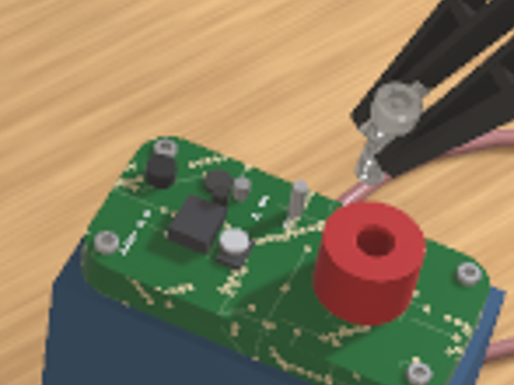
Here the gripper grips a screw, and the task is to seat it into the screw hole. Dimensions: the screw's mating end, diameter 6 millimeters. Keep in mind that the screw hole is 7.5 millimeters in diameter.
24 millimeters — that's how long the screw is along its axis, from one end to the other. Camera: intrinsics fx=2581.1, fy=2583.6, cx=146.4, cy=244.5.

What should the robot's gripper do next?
Swing the screw's upper end 6 deg left and 4 deg farther from the camera, pivoting on its tip. Shift the screw 4.4 mm right and 1.6 mm closer to the camera. Then guide it straight in.

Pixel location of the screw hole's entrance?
[374, 240]

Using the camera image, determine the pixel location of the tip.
[368, 173]

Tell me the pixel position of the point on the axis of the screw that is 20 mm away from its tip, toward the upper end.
[394, 113]

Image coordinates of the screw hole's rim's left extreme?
[356, 236]

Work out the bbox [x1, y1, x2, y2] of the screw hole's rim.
[356, 226, 392, 254]

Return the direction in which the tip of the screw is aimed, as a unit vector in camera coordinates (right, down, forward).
[-0.18, 0.55, 0.81]

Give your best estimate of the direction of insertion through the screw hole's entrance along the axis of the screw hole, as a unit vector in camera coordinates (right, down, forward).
[-0.10, 0.64, 0.77]

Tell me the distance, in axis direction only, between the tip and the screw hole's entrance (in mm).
17.4 mm

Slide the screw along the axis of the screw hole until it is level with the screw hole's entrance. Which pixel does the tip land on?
[354, 229]

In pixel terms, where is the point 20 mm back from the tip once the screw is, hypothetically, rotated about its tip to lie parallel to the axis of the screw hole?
[385, 105]

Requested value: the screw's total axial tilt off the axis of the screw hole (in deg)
7 deg
